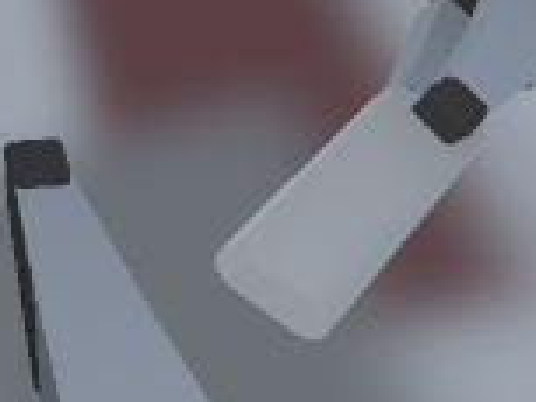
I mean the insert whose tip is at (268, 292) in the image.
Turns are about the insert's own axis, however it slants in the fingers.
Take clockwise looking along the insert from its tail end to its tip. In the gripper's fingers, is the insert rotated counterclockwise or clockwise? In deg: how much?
Clockwise, 24.8°
